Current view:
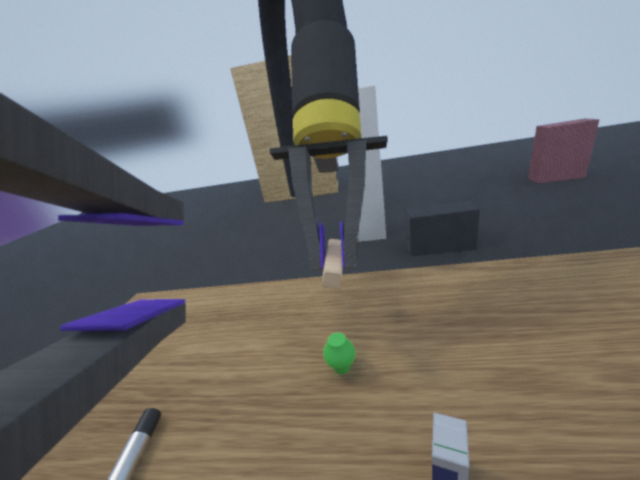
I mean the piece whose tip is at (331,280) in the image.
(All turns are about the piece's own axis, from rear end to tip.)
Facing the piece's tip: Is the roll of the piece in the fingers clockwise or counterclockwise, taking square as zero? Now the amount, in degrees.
clockwise, 12 degrees
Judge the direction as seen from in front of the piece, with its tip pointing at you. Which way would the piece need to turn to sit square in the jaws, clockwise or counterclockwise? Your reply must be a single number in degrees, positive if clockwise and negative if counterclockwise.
-12
